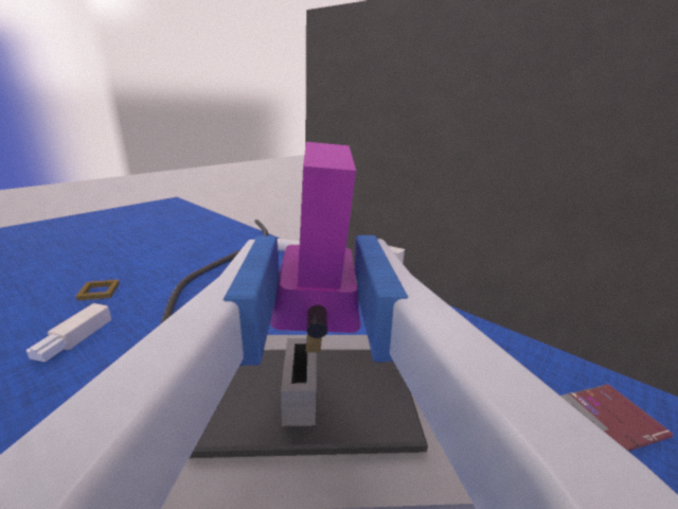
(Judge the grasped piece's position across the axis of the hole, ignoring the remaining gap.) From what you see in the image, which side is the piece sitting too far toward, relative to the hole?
The right
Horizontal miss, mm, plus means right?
4.7 mm
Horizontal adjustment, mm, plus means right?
-4.7 mm
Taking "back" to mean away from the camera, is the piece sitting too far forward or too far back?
too far back
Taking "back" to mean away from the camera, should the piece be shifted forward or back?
forward
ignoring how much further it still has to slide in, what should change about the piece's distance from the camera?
make it closer
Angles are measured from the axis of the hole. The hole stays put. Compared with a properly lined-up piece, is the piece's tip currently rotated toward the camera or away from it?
The tip is rotated 7.3° away from the camera.
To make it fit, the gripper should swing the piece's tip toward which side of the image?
Right
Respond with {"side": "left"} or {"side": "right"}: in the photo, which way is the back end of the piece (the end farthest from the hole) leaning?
{"side": "right"}
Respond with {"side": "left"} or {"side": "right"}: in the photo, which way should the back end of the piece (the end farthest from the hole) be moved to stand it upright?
{"side": "left"}
